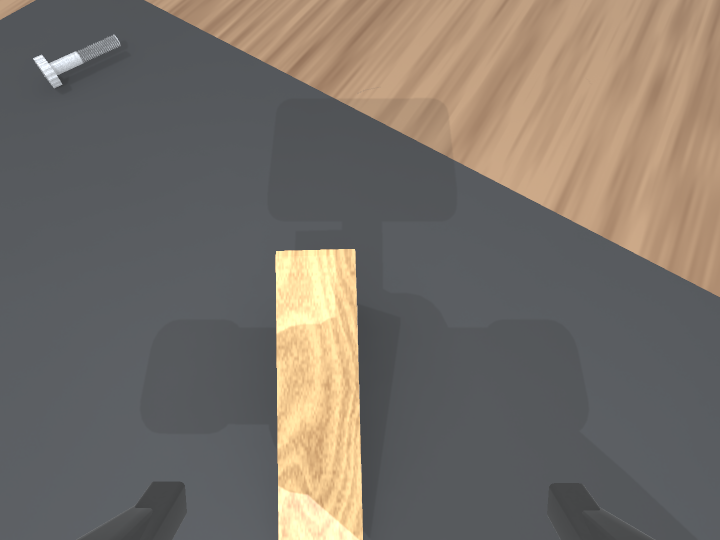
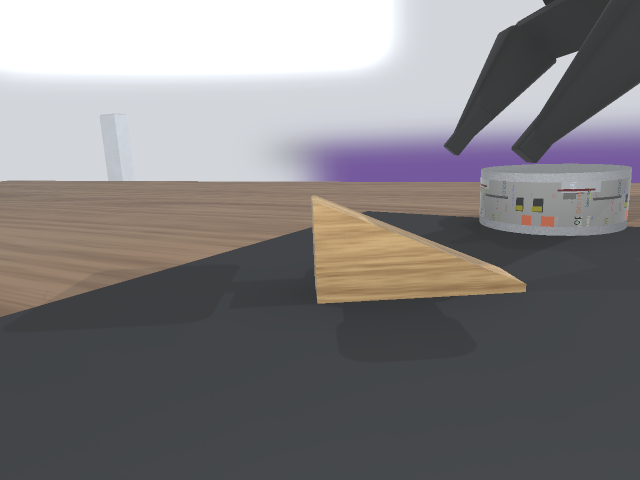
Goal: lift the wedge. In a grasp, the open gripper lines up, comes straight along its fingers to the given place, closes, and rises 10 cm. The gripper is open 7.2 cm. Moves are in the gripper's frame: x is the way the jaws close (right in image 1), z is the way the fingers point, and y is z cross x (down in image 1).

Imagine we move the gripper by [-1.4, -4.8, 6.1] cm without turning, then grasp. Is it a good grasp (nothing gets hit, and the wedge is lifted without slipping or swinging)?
No.

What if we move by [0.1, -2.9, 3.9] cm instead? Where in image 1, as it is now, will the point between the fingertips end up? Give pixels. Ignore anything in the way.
[369, 308]

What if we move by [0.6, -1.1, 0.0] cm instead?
[395, 449]

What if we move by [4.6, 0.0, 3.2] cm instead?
[542, 421]

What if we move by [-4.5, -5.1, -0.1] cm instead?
[118, 248]

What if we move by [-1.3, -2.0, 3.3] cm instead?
[315, 348]
